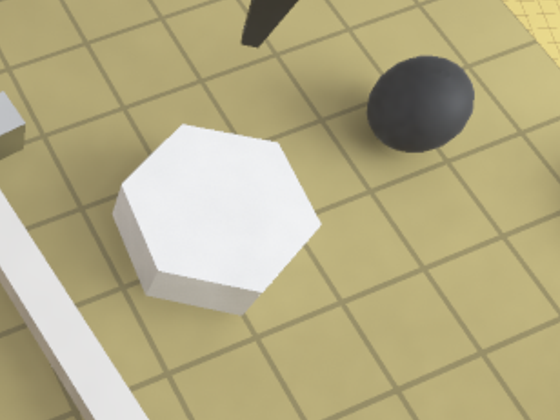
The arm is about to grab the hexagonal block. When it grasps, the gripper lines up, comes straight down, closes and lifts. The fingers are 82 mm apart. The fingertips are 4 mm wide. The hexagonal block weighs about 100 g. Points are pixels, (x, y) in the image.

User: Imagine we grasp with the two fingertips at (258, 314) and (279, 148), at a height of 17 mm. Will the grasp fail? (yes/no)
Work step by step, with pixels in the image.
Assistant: Way in: clear.
The fingers overlap it by 9 mm from their tips.
They meet a corner or a slope.
That's too steep for friction to hold.
Answer: yes
